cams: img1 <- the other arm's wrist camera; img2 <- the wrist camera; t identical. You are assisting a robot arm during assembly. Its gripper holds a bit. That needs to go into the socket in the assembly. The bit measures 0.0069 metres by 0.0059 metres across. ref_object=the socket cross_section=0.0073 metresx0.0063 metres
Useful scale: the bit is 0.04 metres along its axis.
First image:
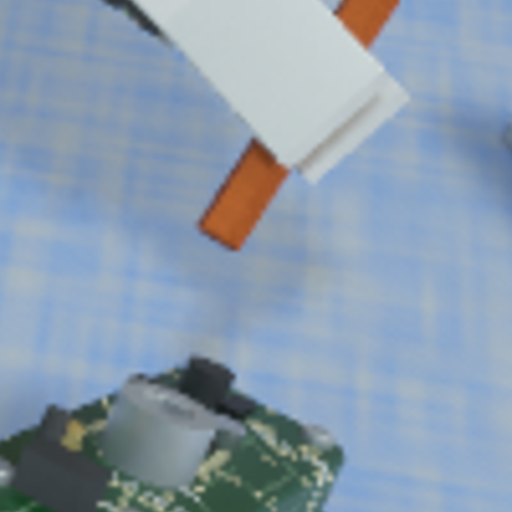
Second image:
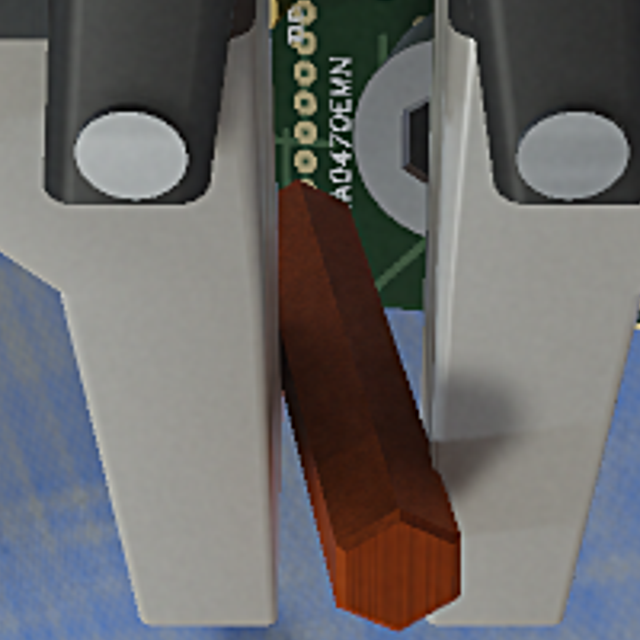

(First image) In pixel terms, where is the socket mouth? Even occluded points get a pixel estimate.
x=169, y=405
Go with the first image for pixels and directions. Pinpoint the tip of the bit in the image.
x=215, y=240
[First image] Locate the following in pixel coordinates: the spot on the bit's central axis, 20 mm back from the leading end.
x=297, y=113
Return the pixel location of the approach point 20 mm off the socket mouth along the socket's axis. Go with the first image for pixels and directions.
x=226, y=276
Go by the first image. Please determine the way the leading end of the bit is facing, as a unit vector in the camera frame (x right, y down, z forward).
[-0.54, 0.84, 0.01]
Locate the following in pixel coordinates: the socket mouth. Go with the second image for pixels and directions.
x=453, y=142
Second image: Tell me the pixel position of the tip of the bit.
x=298, y=230
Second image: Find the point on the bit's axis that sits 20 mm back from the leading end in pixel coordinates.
x=342, y=381
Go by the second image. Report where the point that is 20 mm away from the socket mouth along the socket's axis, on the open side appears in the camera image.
x=393, y=240
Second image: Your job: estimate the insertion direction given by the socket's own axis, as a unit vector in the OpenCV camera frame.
[0.22, -0.52, 0.83]
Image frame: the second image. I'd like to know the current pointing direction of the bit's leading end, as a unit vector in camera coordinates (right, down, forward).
[-0.14, -0.58, 0.80]
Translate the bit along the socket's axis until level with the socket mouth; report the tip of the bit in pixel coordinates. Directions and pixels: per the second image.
x=384, y=109
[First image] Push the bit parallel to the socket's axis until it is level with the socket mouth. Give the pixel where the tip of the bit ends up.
x=144, y=404
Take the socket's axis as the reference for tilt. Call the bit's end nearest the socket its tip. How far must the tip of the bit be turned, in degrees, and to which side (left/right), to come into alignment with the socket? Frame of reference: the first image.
9 degrees, right
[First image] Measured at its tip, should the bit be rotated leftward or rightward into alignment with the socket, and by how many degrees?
Rightward, 9°
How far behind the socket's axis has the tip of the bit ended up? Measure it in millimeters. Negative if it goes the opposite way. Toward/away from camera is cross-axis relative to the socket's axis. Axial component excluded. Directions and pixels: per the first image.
-4.2
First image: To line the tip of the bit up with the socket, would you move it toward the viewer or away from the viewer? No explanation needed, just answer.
away
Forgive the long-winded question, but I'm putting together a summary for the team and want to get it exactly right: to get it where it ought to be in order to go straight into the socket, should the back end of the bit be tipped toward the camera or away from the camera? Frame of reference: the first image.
Toward
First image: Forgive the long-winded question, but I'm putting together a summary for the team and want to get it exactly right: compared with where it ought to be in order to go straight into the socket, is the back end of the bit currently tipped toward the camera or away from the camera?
Away
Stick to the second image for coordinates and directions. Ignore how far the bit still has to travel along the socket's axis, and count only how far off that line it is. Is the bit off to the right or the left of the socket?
It's off to the left.
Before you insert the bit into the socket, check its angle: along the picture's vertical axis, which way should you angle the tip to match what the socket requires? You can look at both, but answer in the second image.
Down
